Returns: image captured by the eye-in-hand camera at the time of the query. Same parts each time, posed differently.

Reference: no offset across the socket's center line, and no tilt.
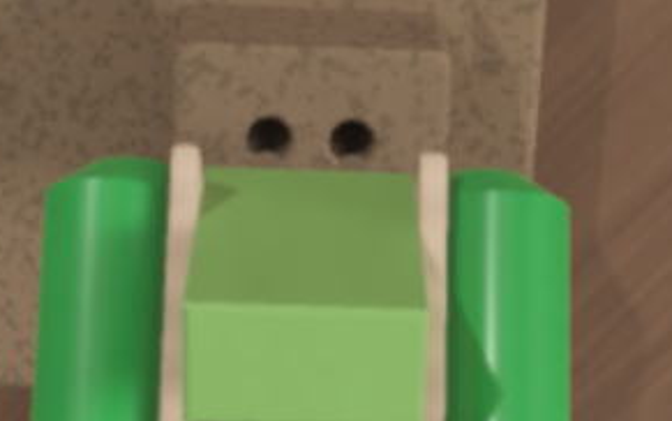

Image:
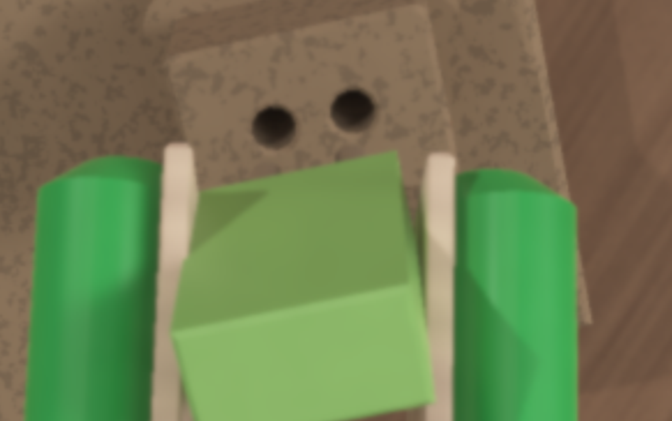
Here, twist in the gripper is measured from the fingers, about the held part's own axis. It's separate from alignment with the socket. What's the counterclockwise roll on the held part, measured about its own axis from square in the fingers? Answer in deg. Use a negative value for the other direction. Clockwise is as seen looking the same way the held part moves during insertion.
14
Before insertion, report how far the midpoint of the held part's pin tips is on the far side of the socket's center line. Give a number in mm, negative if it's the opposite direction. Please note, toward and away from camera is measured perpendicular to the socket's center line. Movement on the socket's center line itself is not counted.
0
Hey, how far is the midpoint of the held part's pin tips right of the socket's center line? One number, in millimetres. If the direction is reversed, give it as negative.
0
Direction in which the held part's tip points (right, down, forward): [-0.03, -0.41, 0.91]

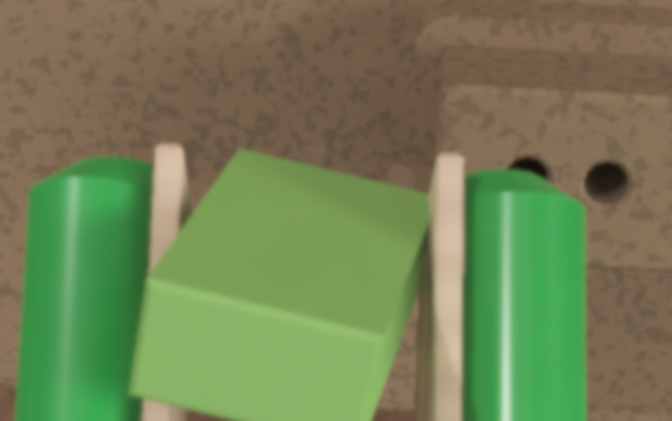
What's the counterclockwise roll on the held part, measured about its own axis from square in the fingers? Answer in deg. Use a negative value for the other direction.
-9
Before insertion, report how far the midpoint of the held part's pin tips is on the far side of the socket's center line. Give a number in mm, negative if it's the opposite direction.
-3
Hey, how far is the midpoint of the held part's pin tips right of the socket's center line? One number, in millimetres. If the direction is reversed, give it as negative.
-13
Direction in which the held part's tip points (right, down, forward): [0.15, -0.41, 0.90]

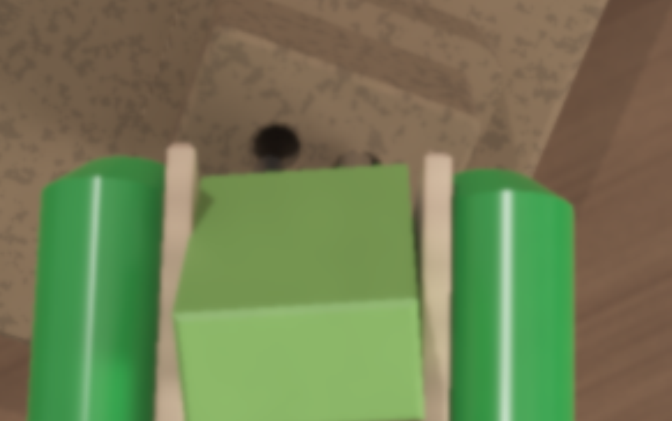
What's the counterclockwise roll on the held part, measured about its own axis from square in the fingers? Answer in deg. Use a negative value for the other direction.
6
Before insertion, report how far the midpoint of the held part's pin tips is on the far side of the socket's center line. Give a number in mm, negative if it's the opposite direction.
0
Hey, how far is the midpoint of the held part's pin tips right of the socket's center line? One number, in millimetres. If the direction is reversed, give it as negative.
0
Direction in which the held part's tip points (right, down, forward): [-0.01, -0.41, 0.91]

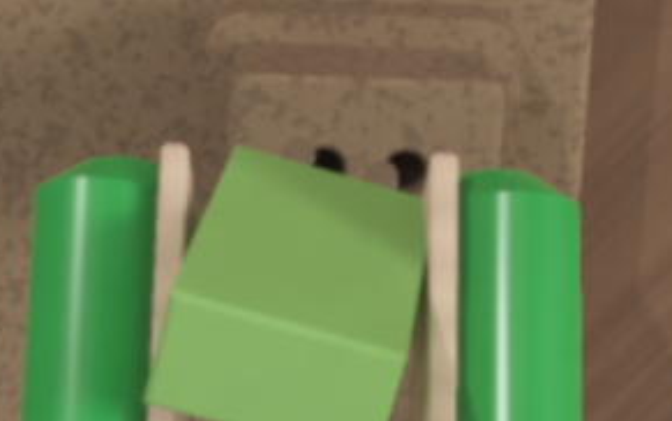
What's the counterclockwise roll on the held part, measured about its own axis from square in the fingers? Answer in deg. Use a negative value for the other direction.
-12
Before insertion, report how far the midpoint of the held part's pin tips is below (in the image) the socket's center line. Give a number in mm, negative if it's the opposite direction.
-2
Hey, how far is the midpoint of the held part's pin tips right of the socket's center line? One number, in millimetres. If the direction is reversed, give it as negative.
-1
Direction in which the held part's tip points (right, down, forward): [0.09, -0.44, 0.89]

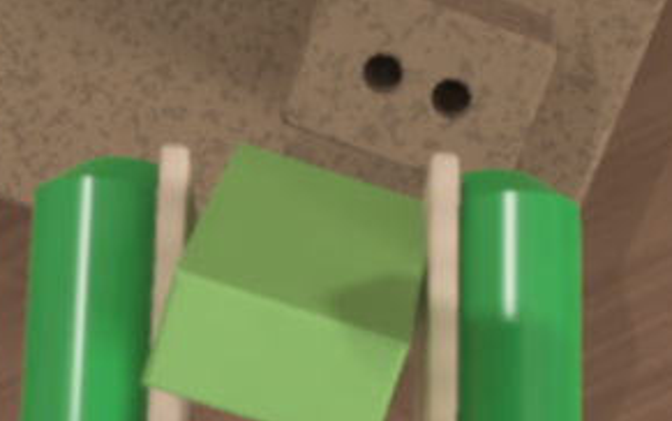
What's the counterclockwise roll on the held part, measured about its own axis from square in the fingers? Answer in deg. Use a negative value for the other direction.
-15
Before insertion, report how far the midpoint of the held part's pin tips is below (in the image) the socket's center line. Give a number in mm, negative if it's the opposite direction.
-1
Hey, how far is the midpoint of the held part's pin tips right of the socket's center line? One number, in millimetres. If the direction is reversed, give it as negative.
-3
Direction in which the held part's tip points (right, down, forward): [0.08, -0.40, 0.91]
